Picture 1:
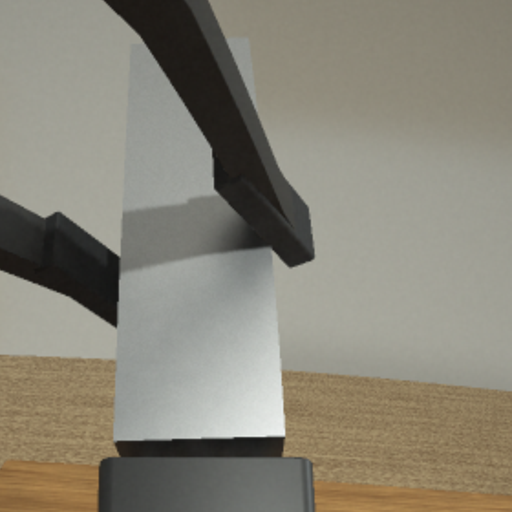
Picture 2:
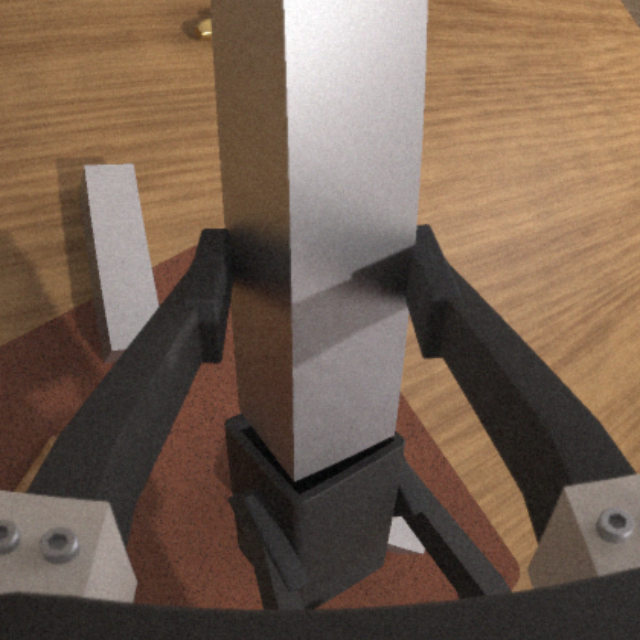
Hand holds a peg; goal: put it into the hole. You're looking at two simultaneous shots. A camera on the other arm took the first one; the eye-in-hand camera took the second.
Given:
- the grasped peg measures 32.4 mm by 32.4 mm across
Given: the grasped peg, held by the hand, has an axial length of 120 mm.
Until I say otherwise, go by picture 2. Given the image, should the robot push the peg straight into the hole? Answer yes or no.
No. Twist the peg 5 deg counterclockwise, as seen from its rear end. Move the peg 0.5 mm farther from the camera. Then push it straight in.

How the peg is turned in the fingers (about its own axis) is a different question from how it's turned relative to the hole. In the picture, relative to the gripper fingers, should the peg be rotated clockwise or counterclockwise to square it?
It should be rotated clockwise.

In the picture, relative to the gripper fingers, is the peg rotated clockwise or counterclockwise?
It's rotated counterclockwise.

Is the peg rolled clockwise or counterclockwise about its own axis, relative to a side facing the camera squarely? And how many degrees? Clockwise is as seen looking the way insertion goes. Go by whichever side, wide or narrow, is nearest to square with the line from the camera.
32 deg counterclockwise
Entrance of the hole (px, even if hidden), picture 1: (203, 490)
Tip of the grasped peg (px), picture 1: (203, 468)
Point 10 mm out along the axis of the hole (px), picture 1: (202, 445)
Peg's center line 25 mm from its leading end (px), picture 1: (201, 362)
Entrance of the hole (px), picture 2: (313, 432)
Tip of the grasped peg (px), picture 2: (315, 422)
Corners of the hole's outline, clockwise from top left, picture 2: (234, 422), (324, 380), (395, 440), (299, 495)
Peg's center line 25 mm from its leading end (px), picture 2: (316, 355)
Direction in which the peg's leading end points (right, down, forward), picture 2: [0.04, 0.91, 0.42]
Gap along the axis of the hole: 4.7 mm
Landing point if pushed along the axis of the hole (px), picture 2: (314, 434)
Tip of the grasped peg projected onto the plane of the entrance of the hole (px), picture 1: (203, 489)
